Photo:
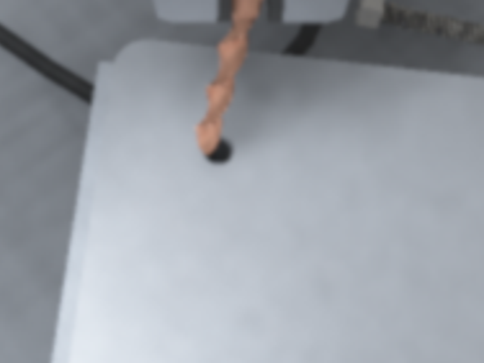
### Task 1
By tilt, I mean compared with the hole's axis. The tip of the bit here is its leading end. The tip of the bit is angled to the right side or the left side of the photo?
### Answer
It is angled to the left side.
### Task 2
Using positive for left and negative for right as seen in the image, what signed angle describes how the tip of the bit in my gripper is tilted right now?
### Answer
4°
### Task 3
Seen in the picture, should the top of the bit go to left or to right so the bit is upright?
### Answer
left
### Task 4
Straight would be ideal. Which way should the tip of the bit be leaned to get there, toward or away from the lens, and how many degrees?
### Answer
Away from the lens, 9°
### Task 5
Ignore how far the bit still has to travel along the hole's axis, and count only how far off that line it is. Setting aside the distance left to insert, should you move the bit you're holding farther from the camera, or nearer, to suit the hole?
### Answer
Farther
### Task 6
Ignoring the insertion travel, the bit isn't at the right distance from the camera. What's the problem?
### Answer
It's too close to the camera.
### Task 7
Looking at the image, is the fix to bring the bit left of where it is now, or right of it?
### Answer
The fix is to bring it right.
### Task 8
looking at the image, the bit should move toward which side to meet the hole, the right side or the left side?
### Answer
the right side
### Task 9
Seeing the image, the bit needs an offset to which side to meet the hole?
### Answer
The right
